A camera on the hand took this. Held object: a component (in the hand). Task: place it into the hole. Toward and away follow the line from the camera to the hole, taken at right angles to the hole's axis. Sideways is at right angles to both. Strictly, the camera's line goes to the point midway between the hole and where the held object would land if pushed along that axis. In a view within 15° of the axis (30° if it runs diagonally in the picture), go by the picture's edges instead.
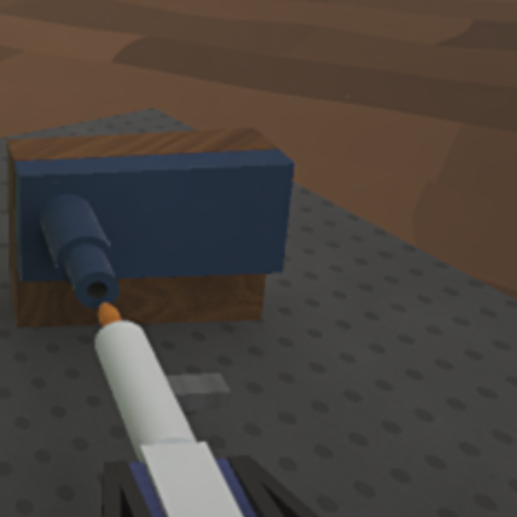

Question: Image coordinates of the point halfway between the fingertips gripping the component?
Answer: (175, 469)
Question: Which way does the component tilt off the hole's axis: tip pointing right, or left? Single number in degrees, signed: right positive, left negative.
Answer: 0
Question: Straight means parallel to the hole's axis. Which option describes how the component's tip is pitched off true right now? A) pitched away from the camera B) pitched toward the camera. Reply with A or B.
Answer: B
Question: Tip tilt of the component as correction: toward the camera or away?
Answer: As correction, the tip should be tilted 5° away from the camera.
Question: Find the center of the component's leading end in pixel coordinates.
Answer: (104, 307)
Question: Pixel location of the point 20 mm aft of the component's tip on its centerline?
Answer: (141, 390)
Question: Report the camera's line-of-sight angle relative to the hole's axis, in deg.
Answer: 39
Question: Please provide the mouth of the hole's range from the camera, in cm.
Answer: 16.0 cm
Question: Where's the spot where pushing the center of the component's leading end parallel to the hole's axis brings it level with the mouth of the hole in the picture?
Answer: (97, 290)
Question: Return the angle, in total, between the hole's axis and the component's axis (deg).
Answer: 5
